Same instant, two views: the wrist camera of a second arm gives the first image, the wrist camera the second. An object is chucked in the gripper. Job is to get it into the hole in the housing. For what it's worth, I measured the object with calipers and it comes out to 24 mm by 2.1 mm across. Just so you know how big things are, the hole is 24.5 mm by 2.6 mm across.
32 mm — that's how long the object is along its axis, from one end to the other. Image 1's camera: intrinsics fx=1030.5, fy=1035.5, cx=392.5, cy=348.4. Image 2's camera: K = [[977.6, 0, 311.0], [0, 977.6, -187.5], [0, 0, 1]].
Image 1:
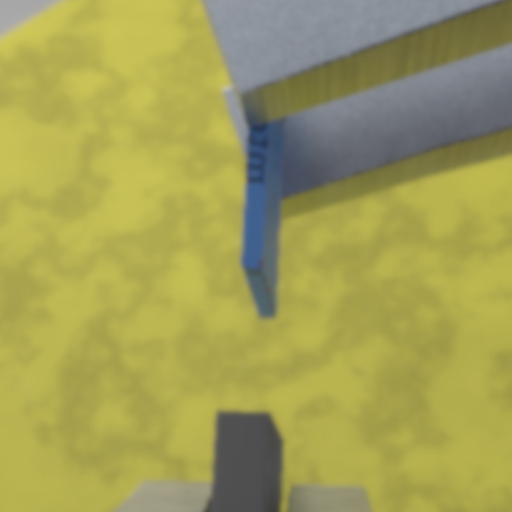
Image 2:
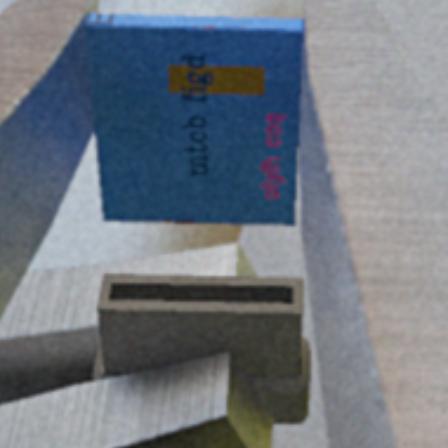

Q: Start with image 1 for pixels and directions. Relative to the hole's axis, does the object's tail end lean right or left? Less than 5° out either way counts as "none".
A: none

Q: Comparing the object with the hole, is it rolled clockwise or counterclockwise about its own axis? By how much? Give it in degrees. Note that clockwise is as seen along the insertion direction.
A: 0.0°
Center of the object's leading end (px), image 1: (260,295)
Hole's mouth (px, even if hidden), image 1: (254,427)
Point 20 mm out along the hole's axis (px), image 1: (262,250)
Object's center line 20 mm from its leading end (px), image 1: (268,127)
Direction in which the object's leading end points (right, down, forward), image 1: [-0.02, 0.98, -0.19]
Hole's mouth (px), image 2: (202,293)
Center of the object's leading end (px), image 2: (200,217)
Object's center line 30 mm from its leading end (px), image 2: (195,35)
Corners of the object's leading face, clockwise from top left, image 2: (106,208), (295,213), (295,227), (103,222)
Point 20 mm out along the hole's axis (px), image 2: (199,189)
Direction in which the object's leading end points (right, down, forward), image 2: [-0.04, 0.88, 0.48]
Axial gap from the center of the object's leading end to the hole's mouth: 15 mm
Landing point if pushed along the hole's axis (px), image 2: (202,293)
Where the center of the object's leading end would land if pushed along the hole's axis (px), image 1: (254,427)
